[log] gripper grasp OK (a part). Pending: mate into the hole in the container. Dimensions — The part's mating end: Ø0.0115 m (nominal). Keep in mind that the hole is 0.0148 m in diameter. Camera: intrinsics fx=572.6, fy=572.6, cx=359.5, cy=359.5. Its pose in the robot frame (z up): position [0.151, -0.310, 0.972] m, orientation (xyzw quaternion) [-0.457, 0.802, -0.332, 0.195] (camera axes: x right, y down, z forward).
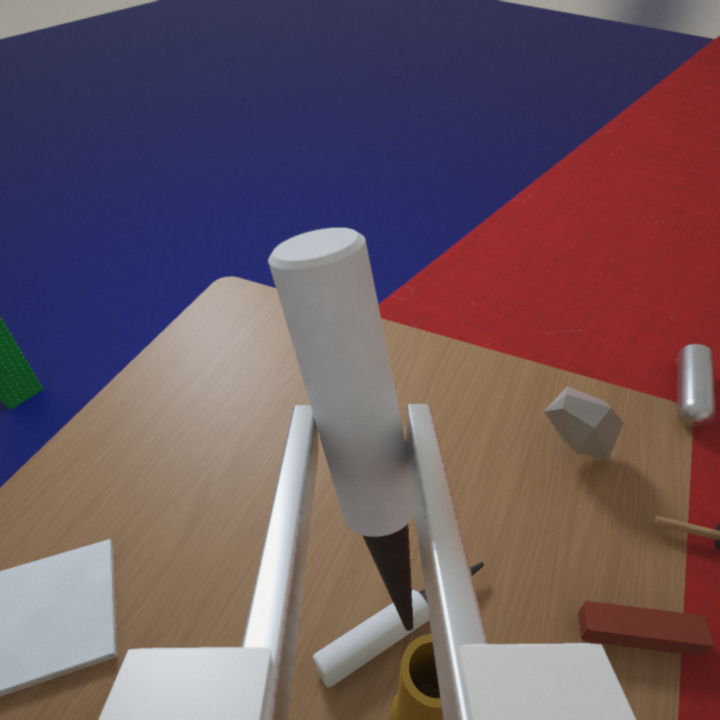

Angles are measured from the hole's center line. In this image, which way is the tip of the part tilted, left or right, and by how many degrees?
Right, 14 degrees
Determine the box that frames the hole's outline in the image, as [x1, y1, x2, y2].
[409, 642, 461, 698]
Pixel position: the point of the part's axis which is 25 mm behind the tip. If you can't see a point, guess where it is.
(392, 557)
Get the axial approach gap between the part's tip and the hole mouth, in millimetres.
32.4 mm
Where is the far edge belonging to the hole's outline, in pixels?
(439, 643)
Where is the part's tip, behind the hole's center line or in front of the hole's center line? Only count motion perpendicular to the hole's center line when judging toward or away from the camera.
In front
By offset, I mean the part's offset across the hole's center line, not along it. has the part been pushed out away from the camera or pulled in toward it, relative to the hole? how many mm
pulled in toward the camera, 2.7 mm
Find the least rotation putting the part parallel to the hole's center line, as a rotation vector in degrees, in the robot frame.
[2, -18, 0]
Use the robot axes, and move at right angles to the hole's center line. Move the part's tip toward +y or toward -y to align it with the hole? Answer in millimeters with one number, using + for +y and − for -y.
-7.9
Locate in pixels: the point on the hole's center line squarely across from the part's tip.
(445, 625)
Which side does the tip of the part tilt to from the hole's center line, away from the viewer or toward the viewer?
Toward
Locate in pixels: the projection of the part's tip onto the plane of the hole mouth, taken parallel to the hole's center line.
(403, 670)
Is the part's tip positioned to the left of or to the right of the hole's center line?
Left
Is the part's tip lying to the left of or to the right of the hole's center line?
Left
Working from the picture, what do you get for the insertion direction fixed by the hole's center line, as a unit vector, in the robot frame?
[0.00, 0.00, -1.00]
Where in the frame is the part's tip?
(409, 626)
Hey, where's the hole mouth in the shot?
(434, 669)
